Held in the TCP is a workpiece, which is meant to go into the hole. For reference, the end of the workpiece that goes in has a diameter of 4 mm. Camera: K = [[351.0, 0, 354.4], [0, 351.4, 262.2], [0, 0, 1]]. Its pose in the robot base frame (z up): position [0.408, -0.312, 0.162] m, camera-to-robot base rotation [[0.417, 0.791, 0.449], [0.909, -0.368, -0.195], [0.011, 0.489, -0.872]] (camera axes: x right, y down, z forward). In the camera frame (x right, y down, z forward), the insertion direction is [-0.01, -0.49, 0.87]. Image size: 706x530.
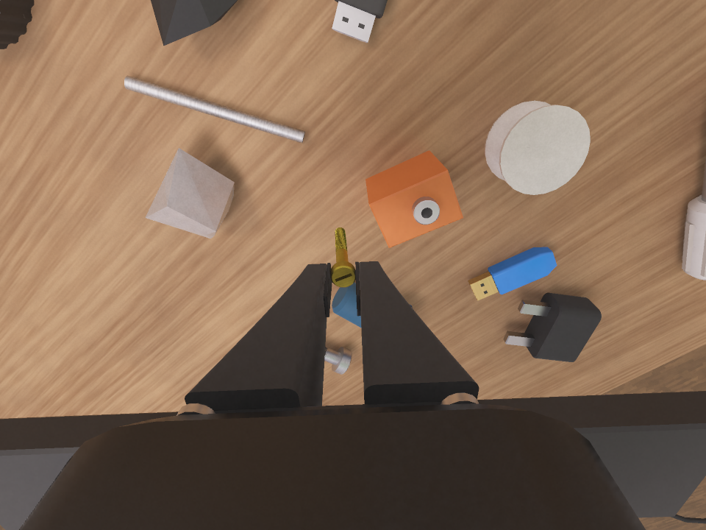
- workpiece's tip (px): [340, 231]
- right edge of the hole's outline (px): [432, 211]
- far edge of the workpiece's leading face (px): [341, 236]
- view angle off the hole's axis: 24°
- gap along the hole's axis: 1 mm
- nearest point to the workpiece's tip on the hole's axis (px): [427, 214]
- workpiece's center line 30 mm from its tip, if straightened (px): [337, 272]
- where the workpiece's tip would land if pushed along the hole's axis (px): [340, 230]
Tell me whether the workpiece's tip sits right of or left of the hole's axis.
left
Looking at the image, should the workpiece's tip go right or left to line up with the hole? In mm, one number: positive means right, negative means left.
33
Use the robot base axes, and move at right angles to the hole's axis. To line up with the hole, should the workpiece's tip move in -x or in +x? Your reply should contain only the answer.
+x
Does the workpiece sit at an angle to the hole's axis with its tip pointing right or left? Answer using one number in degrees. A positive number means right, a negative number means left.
-3
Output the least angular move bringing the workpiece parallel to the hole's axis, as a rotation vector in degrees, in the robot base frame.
[3, -1, 0]
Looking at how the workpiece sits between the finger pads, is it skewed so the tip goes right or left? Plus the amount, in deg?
left, 3°
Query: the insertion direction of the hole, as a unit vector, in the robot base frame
[0.00, 0.00, -1.00]
